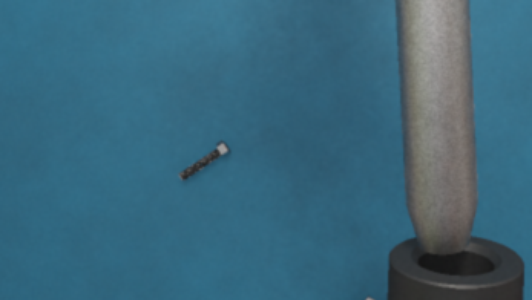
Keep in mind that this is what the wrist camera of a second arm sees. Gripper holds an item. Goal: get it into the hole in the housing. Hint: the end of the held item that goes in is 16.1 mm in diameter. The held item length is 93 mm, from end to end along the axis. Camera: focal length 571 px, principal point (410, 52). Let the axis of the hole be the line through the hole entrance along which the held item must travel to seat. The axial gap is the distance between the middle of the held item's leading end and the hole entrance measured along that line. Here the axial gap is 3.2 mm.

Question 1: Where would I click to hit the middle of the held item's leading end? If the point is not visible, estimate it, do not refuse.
(443, 244)
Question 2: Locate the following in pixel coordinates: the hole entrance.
(456, 256)
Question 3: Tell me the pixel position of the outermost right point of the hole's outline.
(494, 259)
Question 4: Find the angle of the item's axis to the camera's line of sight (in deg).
67.5°
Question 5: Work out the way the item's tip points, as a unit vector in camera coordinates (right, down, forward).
[0.05, 1.00, 0.07]
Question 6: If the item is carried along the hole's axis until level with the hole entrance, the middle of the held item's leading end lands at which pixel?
(443, 258)
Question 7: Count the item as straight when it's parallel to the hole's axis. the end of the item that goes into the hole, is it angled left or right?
right
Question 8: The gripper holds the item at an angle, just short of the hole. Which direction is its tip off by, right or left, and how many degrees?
Right, 4.7 degrees
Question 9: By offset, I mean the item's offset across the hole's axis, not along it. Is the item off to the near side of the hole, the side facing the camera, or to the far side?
near
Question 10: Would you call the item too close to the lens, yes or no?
Yes
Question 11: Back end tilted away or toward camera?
toward
